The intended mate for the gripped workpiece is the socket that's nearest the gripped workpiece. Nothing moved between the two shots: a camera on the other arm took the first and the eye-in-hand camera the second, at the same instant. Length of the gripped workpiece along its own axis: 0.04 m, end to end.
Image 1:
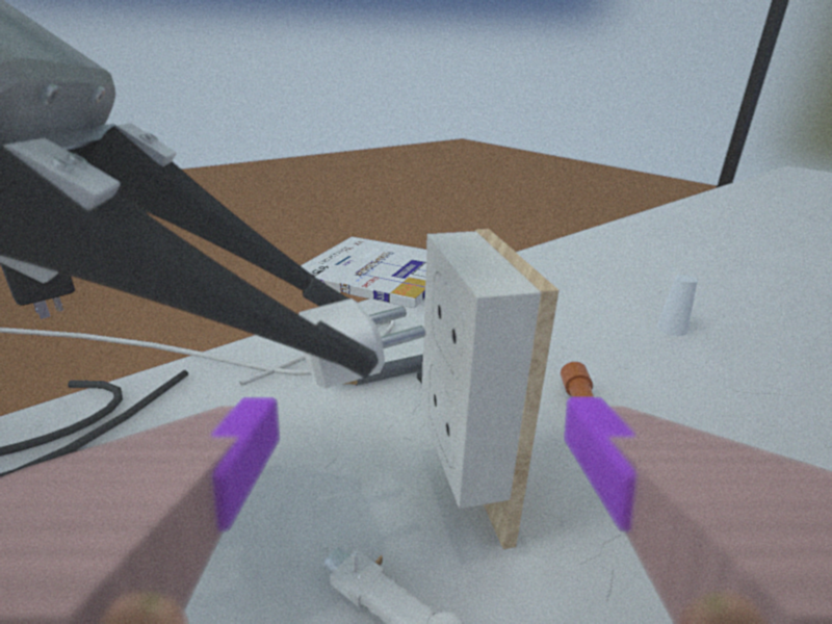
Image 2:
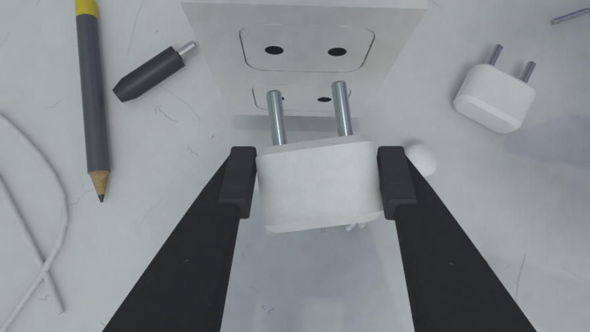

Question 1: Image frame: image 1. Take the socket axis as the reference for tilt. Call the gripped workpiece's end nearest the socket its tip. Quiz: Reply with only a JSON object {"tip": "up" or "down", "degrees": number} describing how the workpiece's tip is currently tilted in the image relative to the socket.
{"tip": "up", "degrees": 10}
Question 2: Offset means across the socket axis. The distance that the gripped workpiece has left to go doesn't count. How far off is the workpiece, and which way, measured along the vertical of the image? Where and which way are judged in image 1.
2.2 mm toward the top
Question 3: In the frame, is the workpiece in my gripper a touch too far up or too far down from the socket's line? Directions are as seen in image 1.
up
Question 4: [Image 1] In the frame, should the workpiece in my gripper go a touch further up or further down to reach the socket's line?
down
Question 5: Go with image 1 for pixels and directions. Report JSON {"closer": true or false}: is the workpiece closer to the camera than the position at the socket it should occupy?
{"closer": true}
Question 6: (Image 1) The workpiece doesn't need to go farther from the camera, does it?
Yes, it does.
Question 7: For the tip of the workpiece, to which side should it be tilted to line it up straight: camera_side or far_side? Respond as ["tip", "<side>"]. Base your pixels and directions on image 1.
["tip", "camera_side"]
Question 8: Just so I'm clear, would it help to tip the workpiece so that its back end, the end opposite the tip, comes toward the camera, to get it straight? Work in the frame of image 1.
No
